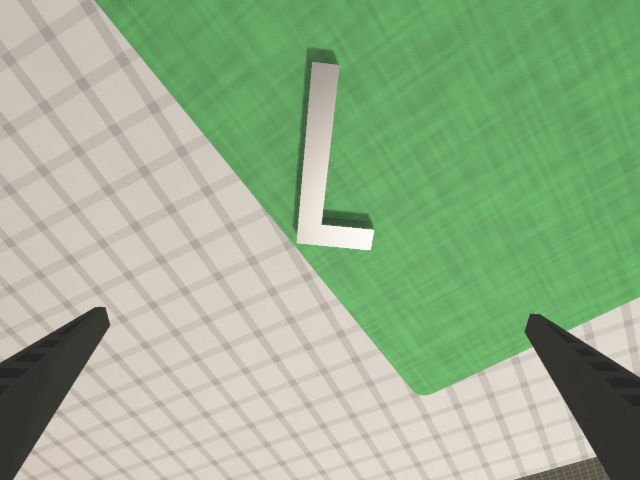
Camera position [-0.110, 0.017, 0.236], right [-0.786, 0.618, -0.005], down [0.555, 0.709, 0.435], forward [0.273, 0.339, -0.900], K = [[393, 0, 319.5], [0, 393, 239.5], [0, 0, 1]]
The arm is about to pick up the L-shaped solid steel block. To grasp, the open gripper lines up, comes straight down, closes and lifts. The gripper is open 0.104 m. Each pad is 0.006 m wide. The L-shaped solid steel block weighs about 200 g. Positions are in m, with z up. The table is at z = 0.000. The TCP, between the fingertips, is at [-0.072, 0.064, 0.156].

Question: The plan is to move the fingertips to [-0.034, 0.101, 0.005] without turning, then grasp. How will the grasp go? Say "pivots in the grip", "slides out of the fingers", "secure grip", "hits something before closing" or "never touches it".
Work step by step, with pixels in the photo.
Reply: Open fingertips: [229, 240] and [388, 243]
Their height above the table: 0.005 m
Way in: clear.
The fingers overlap it by 0.008 m from their tips.
They meet a corner or a slope.
That's too steep for friction to hold.
Answer: slides out of the fingers

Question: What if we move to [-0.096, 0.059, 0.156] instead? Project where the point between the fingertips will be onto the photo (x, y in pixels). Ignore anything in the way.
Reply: [387, 253]

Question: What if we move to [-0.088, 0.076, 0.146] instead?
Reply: [392, 296]

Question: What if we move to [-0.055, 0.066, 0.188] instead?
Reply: [254, 472]

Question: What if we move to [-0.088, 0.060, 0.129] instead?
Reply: [355, 228]

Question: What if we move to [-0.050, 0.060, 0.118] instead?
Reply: [263, 274]

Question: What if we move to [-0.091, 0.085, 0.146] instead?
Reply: [419, 311]

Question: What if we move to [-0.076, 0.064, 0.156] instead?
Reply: [332, 310]
